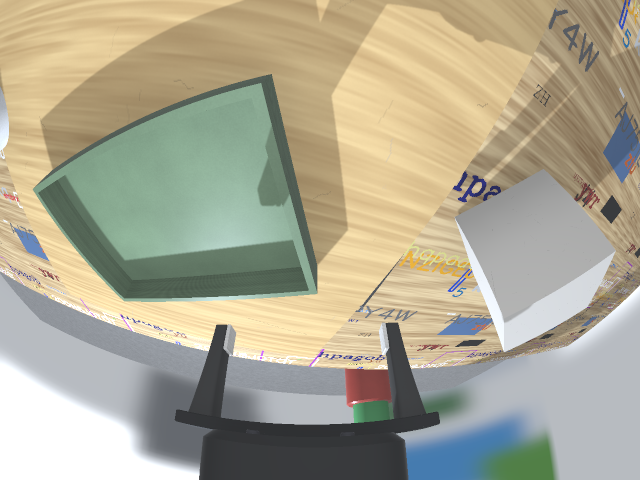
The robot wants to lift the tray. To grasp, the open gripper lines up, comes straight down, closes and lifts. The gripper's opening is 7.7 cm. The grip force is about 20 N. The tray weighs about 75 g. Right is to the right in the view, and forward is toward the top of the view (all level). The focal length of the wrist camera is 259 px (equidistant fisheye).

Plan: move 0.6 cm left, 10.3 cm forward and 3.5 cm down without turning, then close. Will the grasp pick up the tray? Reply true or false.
false

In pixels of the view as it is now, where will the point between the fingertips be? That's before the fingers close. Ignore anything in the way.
(282, 90)

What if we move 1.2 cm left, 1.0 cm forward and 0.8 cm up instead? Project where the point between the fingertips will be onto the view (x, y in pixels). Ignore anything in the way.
(278, 334)

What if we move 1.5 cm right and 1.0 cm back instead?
(334, 337)

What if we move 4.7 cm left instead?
(218, 326)

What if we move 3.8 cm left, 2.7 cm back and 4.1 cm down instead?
(254, 293)
